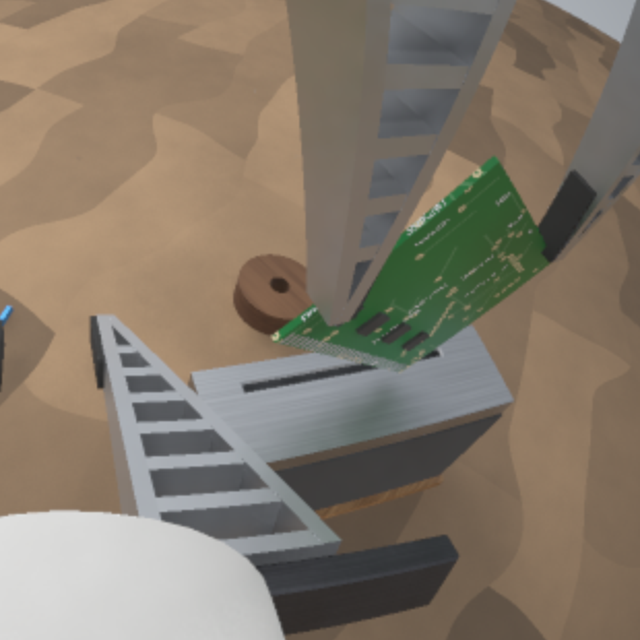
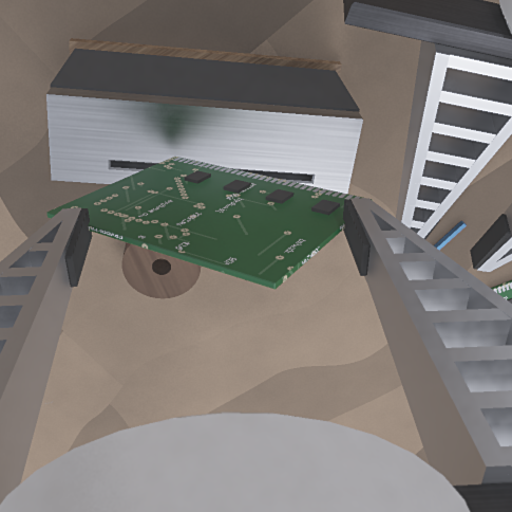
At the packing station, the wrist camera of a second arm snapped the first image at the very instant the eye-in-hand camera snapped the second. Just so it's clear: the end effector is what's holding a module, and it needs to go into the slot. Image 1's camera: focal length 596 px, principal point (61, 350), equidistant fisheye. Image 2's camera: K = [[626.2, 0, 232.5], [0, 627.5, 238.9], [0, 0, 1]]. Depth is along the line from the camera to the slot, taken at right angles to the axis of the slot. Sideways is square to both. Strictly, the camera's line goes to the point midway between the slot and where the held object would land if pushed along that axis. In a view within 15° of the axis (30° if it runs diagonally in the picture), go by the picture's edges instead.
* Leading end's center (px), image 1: (348, 358)
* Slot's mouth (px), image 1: (351, 368)
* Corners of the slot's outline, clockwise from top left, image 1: (244, 383), (437, 348), (440, 354), (247, 390)
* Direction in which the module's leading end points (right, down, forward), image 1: [-0.54, 0.53, 0.65]
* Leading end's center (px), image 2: (265, 178)
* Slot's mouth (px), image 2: (212, 171)
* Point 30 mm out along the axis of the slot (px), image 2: (213, 214)
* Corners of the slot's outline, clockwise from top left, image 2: (111, 161), (311, 175), (310, 182), (111, 168)
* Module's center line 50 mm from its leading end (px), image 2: (163, 237)
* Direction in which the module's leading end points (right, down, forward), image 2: [0.54, -0.36, 0.76]
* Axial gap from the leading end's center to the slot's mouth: 22.6 mm
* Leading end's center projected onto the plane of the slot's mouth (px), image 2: (259, 148)
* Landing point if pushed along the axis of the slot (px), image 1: (319, 405)

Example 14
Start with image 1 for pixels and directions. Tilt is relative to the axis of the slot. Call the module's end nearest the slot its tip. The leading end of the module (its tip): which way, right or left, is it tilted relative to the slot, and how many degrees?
Left, 23°

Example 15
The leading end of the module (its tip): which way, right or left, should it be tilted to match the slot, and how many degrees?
Right, 23°

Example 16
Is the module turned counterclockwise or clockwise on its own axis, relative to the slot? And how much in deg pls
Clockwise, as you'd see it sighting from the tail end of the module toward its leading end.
Counterclockwise, 7 degrees

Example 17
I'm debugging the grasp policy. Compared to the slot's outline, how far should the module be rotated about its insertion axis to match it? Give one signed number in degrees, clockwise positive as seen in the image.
7°

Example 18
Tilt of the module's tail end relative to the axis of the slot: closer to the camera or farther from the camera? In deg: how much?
Farther, 27 degrees

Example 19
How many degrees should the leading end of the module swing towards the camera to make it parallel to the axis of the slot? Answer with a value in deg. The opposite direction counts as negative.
-27

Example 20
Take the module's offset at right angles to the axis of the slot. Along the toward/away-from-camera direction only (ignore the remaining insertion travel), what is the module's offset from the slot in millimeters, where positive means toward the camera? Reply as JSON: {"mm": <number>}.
{"mm": 17.8}

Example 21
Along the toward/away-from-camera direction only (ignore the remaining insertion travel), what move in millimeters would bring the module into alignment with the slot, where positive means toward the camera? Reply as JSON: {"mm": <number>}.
{"mm": -17.8}
